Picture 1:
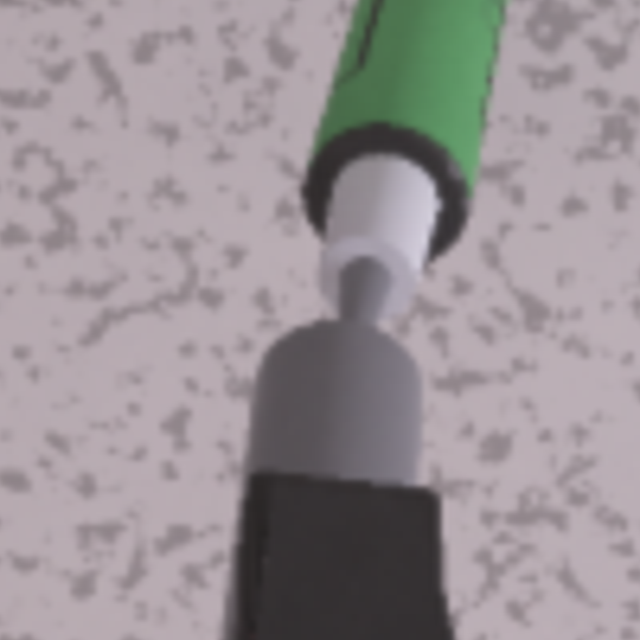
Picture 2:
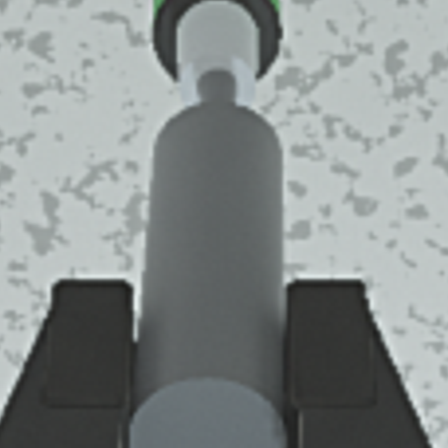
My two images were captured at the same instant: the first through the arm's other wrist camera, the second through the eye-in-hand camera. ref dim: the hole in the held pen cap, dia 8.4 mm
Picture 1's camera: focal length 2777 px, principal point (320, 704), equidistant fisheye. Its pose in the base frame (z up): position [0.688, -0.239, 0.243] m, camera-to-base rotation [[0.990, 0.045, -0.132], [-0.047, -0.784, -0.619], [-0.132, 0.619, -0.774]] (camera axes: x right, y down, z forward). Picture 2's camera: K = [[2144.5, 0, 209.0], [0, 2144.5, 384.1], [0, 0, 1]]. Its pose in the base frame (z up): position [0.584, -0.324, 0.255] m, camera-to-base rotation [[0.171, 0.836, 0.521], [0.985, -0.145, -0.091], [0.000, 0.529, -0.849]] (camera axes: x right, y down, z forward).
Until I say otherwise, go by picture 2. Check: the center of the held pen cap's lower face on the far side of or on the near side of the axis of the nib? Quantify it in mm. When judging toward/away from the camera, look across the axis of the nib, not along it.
0 mm
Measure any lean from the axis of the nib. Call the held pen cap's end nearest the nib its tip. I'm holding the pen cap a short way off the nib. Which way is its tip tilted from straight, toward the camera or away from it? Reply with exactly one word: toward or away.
toward
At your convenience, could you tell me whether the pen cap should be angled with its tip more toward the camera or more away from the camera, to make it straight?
Away
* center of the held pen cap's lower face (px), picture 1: (339, 388)
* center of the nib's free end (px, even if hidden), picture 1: (352, 337)
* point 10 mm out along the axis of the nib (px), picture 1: (333, 414)
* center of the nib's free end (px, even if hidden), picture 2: (217, 124)
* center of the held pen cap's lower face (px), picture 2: (217, 156)
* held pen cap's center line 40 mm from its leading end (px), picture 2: (207, 440)
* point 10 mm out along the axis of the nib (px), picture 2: (218, 174)
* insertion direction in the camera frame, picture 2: [0.00, -0.53, 0.85]
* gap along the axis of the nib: 7 mm
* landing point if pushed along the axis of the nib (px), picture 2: (217, 124)
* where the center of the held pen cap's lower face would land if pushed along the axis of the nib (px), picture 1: (351, 337)
